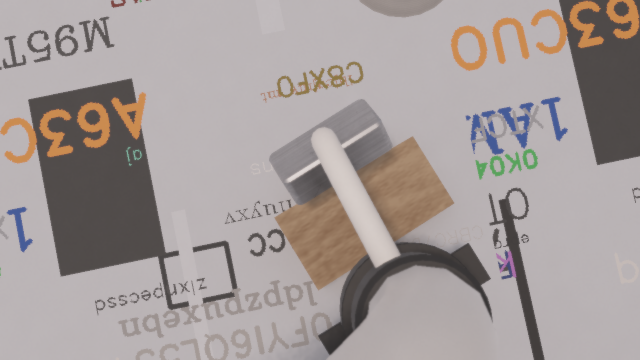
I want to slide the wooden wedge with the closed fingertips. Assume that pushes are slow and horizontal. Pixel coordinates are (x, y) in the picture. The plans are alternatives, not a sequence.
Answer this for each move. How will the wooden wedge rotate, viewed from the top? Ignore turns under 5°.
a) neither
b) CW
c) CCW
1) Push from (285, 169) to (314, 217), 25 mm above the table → c
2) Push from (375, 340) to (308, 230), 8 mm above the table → b
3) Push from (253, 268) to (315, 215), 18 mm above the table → b
